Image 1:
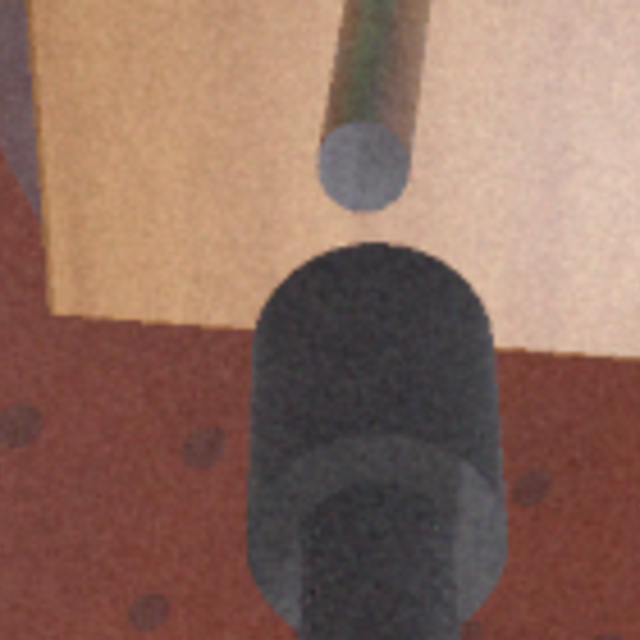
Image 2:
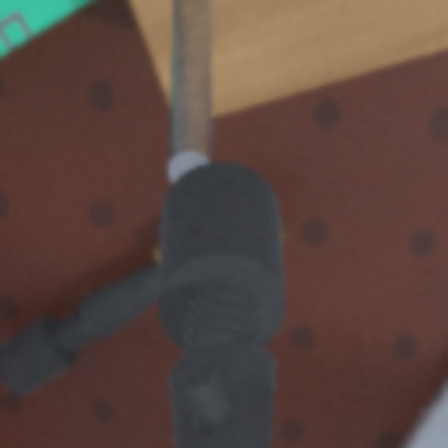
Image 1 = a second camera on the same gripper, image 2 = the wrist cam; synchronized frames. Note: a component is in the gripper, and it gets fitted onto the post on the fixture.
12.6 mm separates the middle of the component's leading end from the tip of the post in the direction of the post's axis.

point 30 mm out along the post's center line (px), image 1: (321, 452)
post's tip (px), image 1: (363, 167)
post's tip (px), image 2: (190, 171)
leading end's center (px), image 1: (372, 352)
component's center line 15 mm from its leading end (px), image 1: (376, 509)
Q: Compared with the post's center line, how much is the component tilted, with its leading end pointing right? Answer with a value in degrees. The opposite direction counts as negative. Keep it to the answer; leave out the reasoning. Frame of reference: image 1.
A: -5
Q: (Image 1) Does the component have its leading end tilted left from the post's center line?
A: yes
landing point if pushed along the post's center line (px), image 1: (387, 240)
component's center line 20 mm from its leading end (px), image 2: (221, 318)
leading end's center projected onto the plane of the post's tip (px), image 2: (220, 150)
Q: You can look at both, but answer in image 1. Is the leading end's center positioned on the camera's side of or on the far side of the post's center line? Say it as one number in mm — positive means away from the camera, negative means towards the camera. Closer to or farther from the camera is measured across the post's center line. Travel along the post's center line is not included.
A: 4.6
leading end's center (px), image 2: (220, 215)
